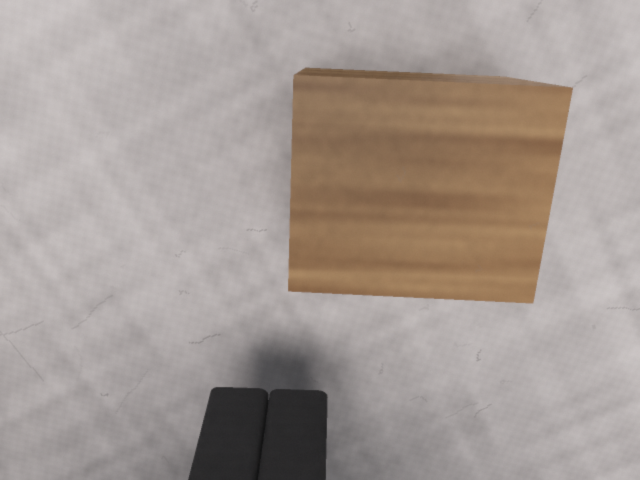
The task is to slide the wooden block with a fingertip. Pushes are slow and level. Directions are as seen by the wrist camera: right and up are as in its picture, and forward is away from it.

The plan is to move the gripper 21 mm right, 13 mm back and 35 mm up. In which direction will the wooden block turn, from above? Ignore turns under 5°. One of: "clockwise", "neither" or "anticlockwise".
neither

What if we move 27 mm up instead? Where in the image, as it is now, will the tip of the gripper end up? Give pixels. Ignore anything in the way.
(270, 269)

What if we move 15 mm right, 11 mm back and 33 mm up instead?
(354, 239)
